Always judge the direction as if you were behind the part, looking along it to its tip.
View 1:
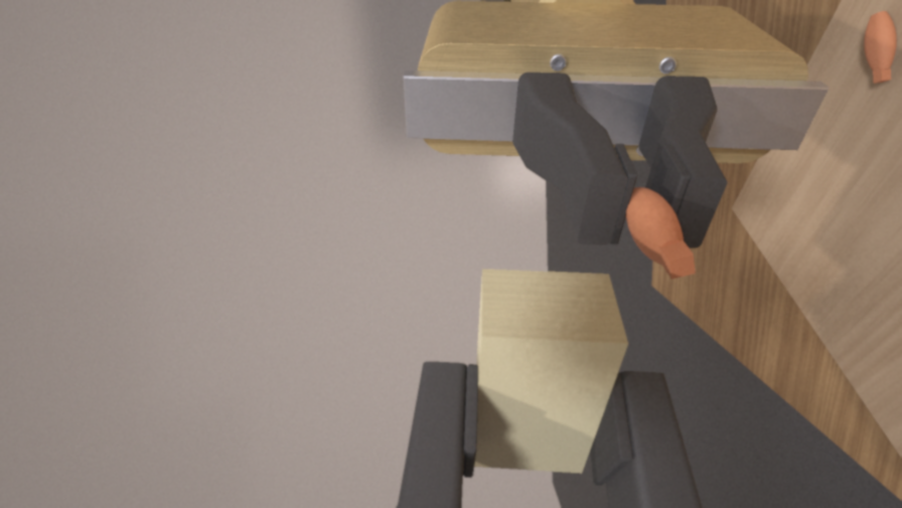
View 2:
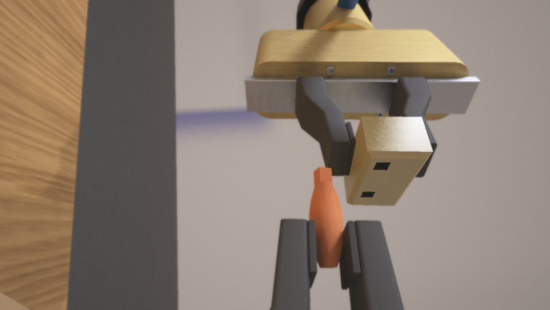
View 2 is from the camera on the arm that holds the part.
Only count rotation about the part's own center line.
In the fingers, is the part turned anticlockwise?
no
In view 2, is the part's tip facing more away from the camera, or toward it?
away
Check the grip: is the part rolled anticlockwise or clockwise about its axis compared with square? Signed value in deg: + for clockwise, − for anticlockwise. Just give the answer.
20
